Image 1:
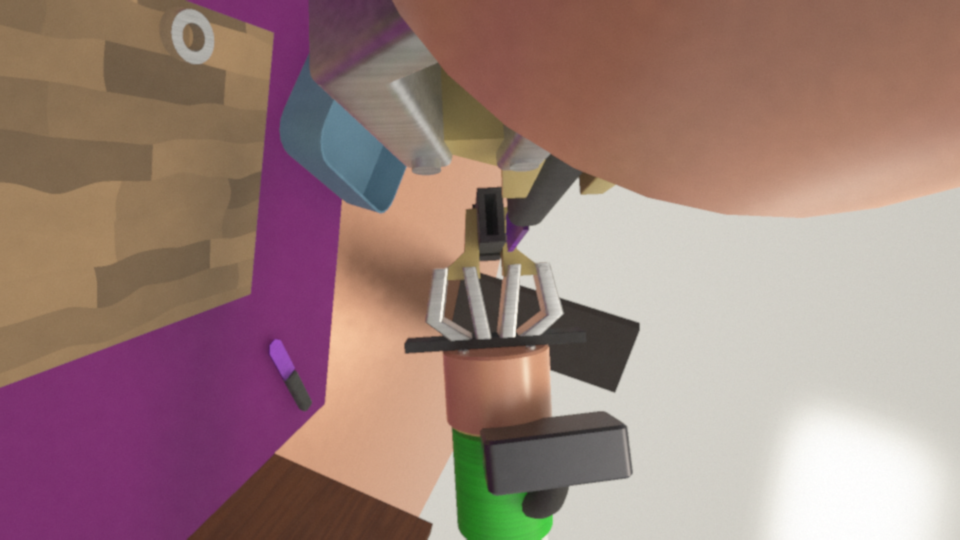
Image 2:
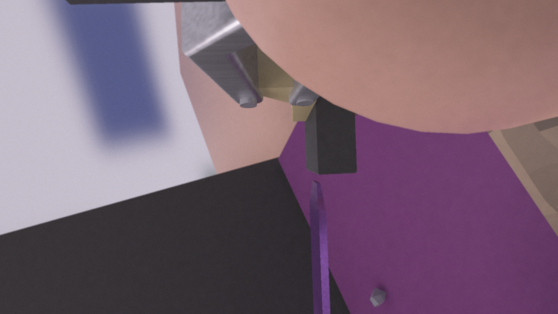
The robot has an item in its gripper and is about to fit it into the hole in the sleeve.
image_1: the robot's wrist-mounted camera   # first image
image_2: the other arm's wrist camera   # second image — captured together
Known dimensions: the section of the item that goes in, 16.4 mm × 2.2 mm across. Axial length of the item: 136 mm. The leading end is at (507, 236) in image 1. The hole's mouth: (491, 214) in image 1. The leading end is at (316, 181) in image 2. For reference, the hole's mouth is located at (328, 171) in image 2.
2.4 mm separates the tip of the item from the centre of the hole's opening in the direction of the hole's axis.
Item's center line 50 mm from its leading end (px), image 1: (520, 212)
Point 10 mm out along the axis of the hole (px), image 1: (492, 209)
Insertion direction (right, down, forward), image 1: [-0.03, 0.09, 1.00]
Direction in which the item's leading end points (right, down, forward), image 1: [-0.03, 0.09, 1.00]
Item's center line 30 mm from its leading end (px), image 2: (319, 274)
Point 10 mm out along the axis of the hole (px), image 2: (329, 198)
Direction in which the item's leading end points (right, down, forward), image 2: [-0.04, -1.00, -0.01]
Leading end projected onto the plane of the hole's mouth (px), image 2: (315, 174)
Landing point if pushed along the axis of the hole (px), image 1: (507, 237)
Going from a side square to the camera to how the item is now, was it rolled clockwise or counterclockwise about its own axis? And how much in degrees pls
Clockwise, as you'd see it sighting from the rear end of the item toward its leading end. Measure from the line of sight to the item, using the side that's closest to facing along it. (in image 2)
Clockwise, 10.4°
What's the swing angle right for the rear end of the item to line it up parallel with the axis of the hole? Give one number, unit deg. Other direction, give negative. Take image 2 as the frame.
0.0
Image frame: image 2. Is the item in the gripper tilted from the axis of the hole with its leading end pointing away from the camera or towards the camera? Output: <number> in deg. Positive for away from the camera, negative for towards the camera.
0.0
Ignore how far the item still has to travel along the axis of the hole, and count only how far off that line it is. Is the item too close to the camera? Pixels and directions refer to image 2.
Yes.
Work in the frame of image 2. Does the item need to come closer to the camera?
No.
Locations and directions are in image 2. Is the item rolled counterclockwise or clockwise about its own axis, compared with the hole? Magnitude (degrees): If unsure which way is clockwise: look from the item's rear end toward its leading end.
Clockwise, 0.6°
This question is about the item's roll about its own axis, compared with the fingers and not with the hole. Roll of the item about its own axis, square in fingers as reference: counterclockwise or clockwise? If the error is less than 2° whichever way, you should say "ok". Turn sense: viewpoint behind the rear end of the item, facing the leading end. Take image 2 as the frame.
ok
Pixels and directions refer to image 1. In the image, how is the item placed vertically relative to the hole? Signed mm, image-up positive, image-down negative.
-10.8 mm
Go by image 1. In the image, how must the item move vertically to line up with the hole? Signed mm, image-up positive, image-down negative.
+10.8 mm
